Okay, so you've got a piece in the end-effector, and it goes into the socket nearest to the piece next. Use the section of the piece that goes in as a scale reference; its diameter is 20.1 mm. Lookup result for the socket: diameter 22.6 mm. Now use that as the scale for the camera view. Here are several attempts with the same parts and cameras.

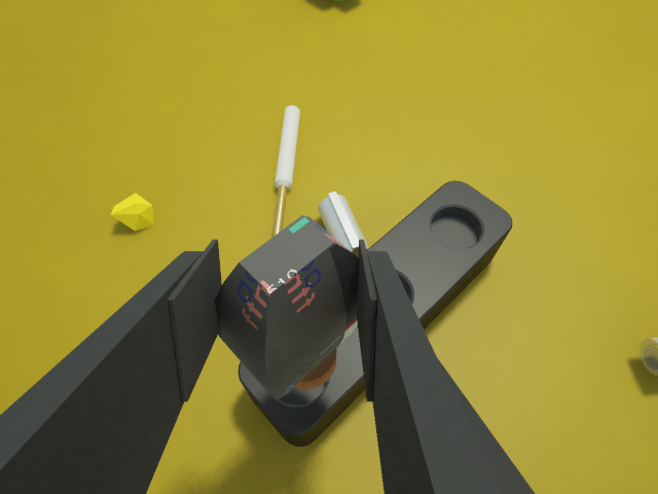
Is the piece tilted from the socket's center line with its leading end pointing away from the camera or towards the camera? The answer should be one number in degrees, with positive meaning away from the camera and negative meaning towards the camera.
-3
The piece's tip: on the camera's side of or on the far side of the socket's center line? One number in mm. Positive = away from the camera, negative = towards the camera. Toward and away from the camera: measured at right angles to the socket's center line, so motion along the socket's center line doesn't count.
-3.4
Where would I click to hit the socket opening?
[297, 373]
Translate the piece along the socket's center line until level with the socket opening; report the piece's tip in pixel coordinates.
[309, 379]
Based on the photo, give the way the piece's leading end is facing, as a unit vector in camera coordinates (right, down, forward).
[0.02, 0.56, 0.83]

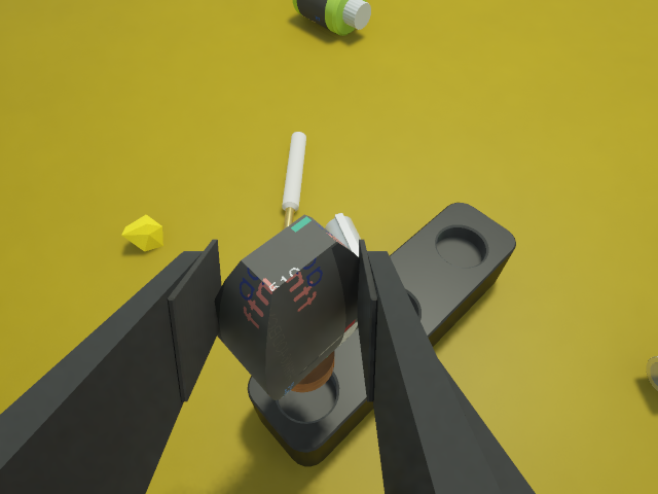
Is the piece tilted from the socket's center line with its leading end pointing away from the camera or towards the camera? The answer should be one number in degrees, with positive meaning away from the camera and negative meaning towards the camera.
0
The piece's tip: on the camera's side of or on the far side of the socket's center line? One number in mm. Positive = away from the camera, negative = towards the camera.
0.0
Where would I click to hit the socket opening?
[306, 389]
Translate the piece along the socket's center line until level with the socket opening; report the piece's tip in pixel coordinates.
[306, 389]
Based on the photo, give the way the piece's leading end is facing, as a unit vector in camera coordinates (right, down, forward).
[0.00, 0.58, 0.82]

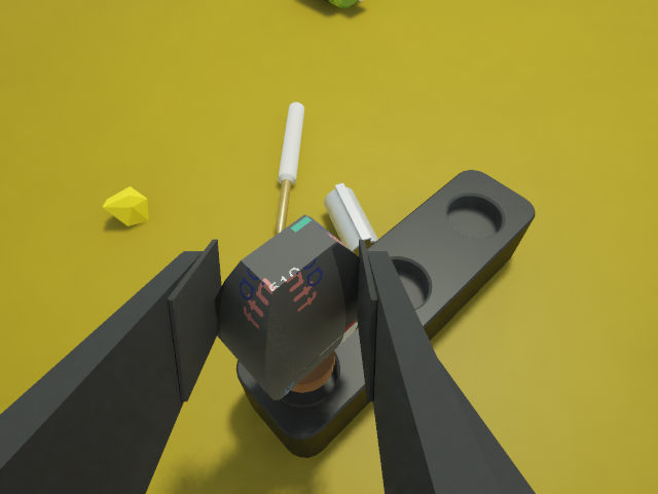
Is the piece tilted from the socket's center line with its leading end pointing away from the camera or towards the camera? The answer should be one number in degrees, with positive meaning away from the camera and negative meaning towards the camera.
0
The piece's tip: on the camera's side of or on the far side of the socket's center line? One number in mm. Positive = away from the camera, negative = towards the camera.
+0.8
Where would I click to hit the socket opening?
[303, 369]
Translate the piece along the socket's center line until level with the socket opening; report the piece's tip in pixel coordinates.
[304, 367]
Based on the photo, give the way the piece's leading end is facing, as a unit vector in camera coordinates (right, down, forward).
[0.00, 0.58, 0.82]
